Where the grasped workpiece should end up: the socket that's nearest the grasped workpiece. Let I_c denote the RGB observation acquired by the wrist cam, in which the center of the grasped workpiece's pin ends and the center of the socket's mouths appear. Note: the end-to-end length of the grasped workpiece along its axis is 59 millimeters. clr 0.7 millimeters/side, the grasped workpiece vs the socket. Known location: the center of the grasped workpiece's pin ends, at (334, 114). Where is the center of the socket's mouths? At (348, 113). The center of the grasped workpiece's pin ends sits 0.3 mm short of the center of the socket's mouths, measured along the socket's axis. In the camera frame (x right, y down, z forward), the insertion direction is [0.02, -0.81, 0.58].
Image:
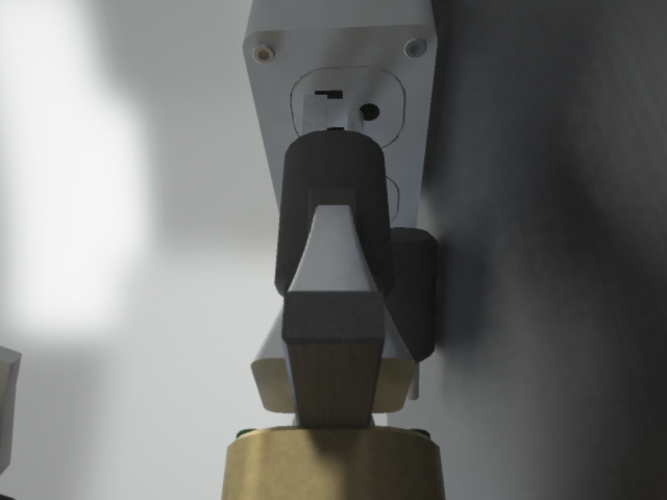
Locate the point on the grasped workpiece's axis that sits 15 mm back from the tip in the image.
(334, 151)

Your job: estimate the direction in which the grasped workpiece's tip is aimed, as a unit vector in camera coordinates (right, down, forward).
[0.00, -0.81, 0.58]

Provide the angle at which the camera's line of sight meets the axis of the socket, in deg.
39

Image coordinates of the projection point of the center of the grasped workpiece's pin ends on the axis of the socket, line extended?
(348, 113)

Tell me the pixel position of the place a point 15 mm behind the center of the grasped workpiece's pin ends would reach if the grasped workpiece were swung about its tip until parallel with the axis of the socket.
(333, 151)

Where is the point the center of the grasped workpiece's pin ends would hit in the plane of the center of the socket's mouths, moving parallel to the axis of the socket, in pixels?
(334, 114)

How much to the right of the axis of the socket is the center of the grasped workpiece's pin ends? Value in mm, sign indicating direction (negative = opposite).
-3.9

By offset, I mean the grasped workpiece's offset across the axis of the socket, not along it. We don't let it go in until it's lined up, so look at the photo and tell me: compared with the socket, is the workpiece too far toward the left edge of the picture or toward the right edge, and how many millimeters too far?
Toward the left edge, 3.9 mm

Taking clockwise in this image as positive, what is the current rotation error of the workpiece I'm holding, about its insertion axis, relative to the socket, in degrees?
+3°

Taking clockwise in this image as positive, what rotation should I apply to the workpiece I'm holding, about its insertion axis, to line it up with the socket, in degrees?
-3°

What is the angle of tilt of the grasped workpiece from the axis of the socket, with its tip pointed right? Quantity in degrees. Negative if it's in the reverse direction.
-1

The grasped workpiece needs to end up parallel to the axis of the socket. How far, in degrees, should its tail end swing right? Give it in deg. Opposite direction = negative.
-1

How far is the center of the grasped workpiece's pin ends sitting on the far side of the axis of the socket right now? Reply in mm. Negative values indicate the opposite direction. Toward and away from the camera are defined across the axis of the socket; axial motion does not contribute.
+0.5

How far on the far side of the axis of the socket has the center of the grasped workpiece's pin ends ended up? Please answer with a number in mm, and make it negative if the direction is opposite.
+0.5
